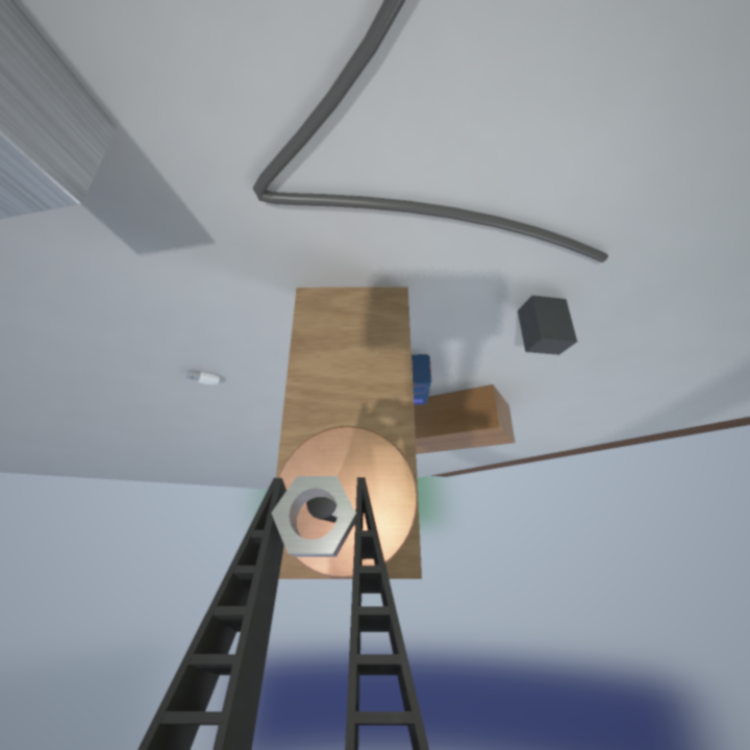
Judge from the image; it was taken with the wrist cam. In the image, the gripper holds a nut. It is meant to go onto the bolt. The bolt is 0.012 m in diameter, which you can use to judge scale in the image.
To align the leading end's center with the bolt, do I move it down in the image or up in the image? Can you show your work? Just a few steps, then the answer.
Leading end at [319, 519], bolt at [321, 502]
Gap along the axis ≈ 29.3 mm
Pushed straight on, it lands at [331, 522]
Its miss has a component of 20.6 px down in the image
Scale that way ≈ 2.93 px/mm
Offset = 20.6 / 2.93 = 7.0 mm
Final answer: up
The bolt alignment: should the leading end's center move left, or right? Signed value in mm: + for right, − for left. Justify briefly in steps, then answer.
Leading end at [319, 519], bolt at [321, 502]
Gap along the axis ≈ 29.3 mm
Pushed straight on, it lands at [331, 522]
Its miss has a component of 10.4 px right
Scale that way ≈ 2.73 px/mm
Offset = 10.4 / 2.73 = 3.8 mm
Final answer: -3.8
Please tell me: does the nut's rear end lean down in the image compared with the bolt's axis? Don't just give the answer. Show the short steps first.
Leading end at [319, 519]
10 mm back along its center line: [313, 513]
If it were straight, that would be at [313, 518]
The difference has a component of 5.2 px up in the image
At about 4.11 px/mm, that's 5.2 / 4.11 = 1.3 mm
Its rear end leans asin(1.3 / 10) = 7° that way, so its leading end points down in the image
Final answer: no
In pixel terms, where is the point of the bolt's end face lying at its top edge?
[322, 485]
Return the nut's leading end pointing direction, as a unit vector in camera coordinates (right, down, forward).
[0.00, 0.52, 0.85]
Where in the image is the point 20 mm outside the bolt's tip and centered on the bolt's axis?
[312, 496]
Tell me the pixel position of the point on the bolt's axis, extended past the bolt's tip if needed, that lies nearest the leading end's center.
[307, 493]
